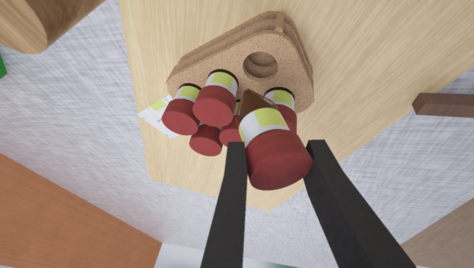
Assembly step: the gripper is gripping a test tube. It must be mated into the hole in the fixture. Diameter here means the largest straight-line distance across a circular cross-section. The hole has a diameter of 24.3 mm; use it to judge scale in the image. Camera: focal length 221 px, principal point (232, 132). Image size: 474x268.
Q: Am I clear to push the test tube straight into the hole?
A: No. Tilt the test tube's rear end 22 degrees left and 8 degrees away from the camera, pivoting on its tip. Shift the test tube 5.2 mm right and 1.6 mm away from the camera. Then slide it straight in.
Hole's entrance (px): (260, 67)
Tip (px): (246, 92)
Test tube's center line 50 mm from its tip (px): (274, 157)
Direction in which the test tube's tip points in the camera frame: [-0.21, -0.71, 0.67]
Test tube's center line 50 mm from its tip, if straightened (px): (230, 164)
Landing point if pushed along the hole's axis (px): (252, 64)
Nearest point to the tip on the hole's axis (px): (254, 96)
